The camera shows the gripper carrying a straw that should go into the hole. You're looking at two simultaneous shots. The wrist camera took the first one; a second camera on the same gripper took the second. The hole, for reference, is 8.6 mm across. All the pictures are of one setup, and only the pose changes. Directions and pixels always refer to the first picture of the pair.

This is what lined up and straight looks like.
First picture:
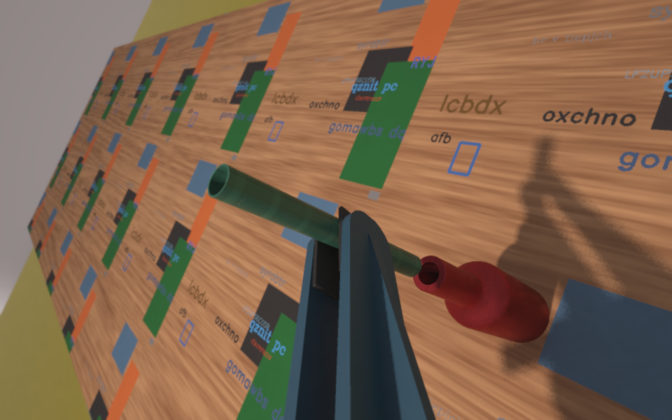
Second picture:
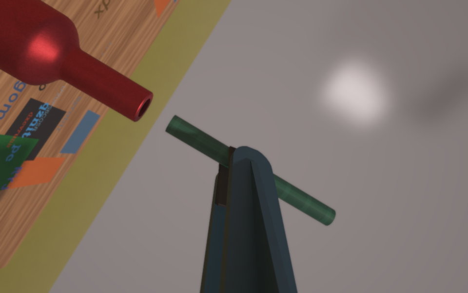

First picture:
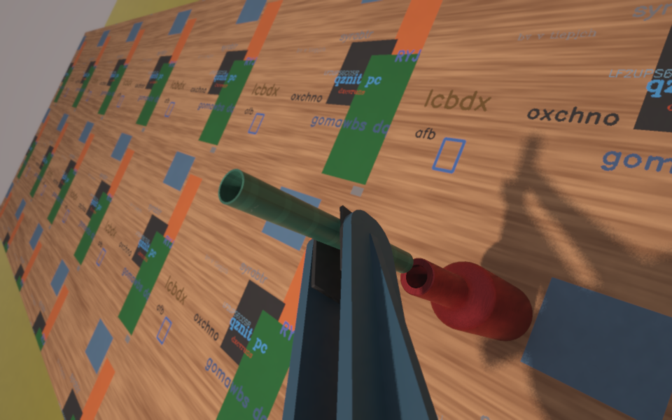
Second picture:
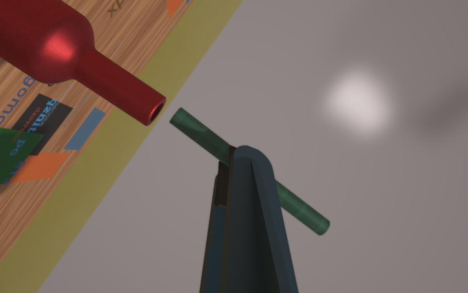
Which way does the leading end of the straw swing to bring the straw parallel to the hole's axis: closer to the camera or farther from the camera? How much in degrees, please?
Closer, 3 deg
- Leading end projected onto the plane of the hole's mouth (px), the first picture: (411, 265)
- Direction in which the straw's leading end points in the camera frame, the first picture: [0.58, 0.30, 0.76]

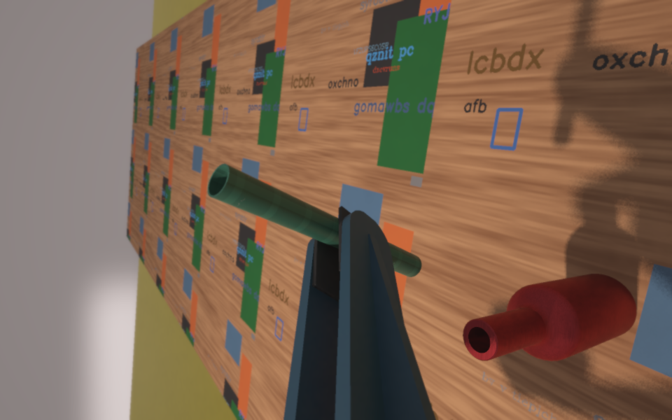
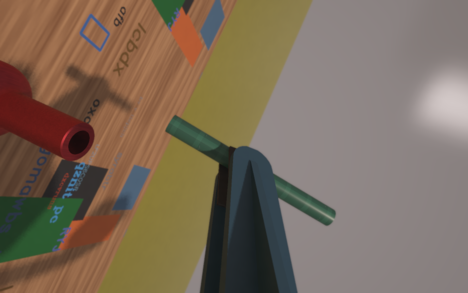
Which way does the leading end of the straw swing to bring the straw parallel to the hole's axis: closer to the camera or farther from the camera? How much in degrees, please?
Closer, 16 deg
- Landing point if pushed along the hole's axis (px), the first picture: (442, 262)
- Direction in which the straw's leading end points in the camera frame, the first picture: [0.66, 0.33, 0.68]
